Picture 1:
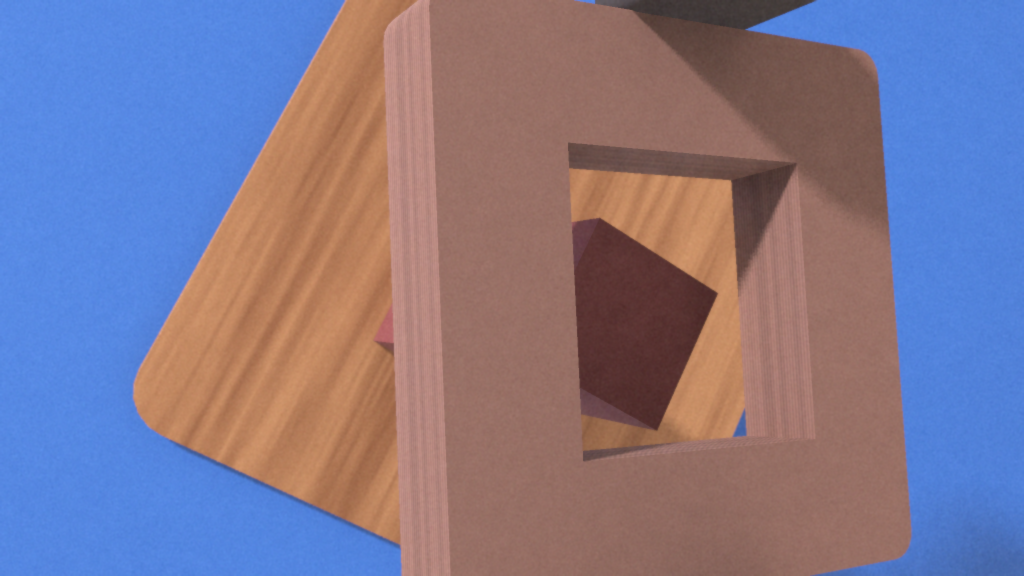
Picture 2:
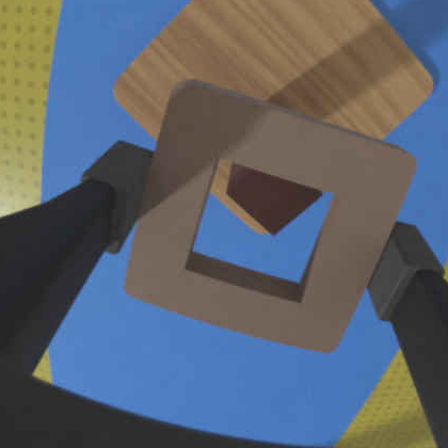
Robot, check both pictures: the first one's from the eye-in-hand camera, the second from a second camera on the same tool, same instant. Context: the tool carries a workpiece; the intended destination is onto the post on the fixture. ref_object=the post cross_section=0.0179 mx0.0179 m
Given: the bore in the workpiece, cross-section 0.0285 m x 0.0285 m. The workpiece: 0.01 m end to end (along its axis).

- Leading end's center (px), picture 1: (635, 307)
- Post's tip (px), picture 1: (628, 325)
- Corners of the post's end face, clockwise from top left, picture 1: (599, 217), (718, 293), (657, 430), (531, 360)
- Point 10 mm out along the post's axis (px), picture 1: (677, 327)
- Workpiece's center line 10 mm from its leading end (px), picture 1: (698, 299)
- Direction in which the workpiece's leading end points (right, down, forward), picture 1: [-0.50, 0.09, 0.86]
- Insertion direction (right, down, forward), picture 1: [-0.40, 0.01, 0.92]
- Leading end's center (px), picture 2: (262, 219)
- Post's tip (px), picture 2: (274, 194)
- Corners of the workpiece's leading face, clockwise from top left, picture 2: (186, 75), (407, 148), (329, 332), (134, 274)
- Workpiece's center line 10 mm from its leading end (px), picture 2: (260, 236)
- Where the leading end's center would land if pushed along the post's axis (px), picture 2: (262, 204)
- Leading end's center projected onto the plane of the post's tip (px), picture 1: (599, 307)
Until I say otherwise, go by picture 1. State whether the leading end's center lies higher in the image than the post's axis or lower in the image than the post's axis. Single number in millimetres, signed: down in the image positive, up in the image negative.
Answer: -2
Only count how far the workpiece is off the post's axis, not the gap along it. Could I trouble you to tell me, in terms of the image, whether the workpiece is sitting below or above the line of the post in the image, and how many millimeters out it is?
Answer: Above, 2 mm
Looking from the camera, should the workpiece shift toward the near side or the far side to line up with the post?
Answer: Far side
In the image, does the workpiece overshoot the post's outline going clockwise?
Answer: No.
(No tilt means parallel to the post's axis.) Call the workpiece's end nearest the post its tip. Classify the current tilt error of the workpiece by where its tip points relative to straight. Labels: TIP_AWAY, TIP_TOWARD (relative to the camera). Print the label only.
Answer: TIP_TOWARD
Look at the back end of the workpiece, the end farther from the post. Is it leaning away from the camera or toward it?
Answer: Away
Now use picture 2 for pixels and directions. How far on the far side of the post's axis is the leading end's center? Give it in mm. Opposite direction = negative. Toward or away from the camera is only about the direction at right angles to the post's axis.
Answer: 3
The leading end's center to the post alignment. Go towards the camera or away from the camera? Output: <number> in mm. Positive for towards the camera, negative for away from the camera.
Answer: 3
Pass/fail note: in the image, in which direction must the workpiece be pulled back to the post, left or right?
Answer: Right
